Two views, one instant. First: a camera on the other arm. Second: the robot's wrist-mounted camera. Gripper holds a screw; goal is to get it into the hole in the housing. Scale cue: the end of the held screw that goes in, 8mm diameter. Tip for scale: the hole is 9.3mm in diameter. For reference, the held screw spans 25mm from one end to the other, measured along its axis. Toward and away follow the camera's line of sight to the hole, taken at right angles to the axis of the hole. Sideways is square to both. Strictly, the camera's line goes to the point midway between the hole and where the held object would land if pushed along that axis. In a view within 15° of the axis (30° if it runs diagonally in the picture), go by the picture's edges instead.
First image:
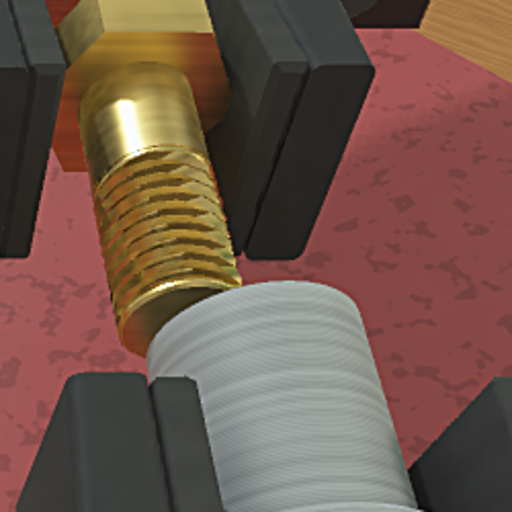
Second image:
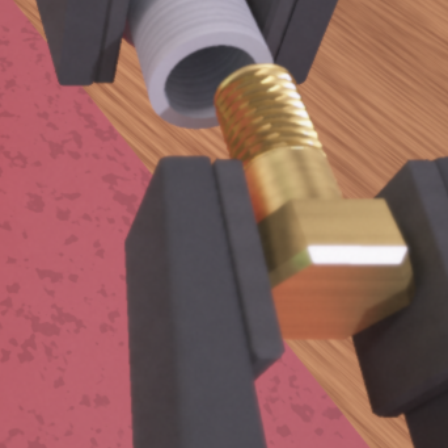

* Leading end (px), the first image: (182,325)
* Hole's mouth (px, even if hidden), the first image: (250,344)
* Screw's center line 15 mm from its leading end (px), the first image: (144,154)
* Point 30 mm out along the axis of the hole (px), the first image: (169,11)
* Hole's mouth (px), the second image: (210,83)
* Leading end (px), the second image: (252,92)
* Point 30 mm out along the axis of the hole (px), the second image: (301,328)
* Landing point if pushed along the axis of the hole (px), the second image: (248,83)
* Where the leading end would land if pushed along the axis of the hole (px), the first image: (186,345)
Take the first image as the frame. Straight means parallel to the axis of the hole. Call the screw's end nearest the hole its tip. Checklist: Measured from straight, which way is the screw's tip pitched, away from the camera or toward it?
The tip is pitched 3° toward the camera.
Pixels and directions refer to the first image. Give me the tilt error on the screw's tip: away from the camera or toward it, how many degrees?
Toward the camera, 3°
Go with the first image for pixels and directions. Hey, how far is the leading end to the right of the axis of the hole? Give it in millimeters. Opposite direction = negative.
-3.6
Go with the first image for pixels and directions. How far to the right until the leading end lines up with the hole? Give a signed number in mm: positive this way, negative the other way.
+3.6
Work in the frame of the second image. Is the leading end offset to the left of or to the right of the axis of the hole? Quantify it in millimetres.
Right, 3.4 mm
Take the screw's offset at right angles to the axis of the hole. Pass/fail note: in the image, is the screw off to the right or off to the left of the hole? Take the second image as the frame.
Off to the right
